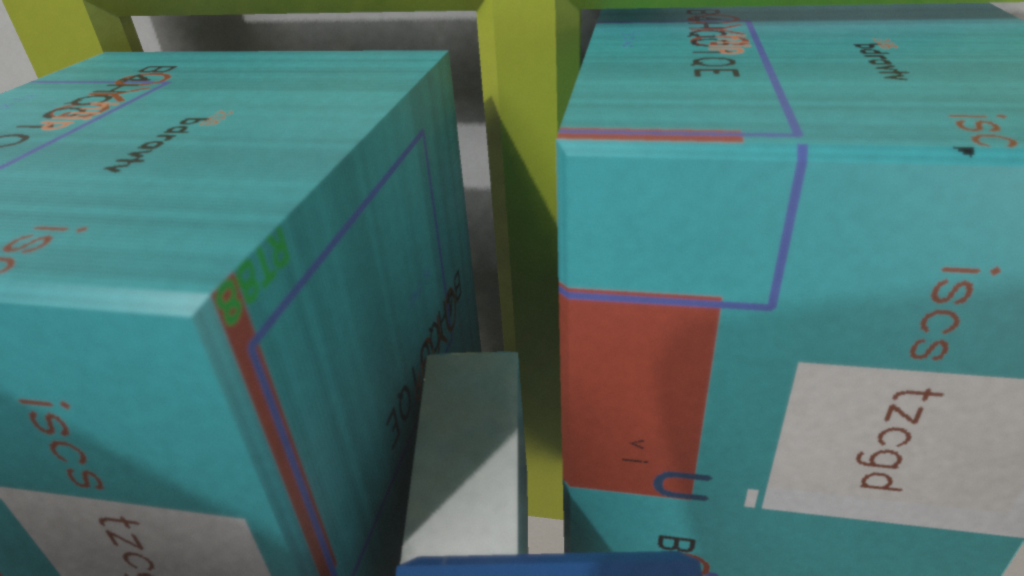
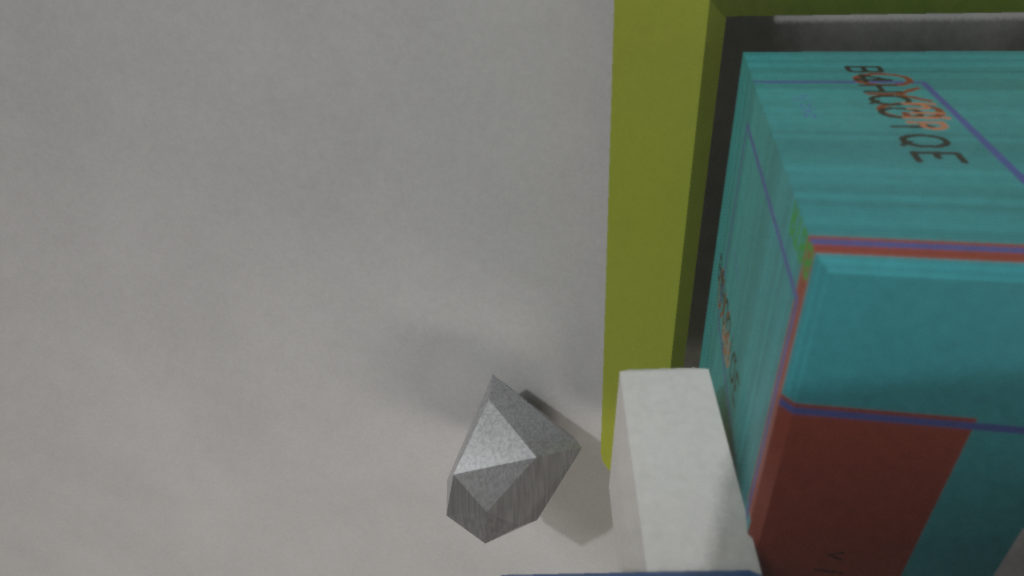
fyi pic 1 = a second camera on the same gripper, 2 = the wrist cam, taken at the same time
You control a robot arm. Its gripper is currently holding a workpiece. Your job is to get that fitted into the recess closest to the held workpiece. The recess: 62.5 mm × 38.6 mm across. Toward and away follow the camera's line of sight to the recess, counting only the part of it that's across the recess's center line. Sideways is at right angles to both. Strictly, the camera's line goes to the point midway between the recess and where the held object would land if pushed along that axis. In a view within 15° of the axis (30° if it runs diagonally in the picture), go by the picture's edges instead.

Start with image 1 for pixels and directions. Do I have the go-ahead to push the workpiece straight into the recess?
Yes. It's lined up and straight, so slide it straight in.
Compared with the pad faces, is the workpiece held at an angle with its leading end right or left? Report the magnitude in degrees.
right, 10°
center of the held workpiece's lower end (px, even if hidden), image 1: (336, 300)
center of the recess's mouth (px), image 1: (344, 283)
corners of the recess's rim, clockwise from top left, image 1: (107, 20), (471, 14), (510, 467), (269, 441)
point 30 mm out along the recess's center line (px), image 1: (210, 473)
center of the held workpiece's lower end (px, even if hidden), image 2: (859, 300)
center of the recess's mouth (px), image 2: (855, 283)
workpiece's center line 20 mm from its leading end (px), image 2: (909, 419)
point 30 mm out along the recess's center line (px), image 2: (936, 473)
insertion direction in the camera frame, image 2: [0.18, -0.57, 0.80]
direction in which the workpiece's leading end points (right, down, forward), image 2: [0.18, -0.57, 0.80]
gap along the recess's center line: 2.8 mm
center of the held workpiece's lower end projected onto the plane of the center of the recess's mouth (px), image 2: (854, 288)
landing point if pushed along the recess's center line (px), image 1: (345, 288)
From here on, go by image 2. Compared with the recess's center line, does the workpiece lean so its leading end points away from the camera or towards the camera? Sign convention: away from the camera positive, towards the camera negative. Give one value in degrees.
0
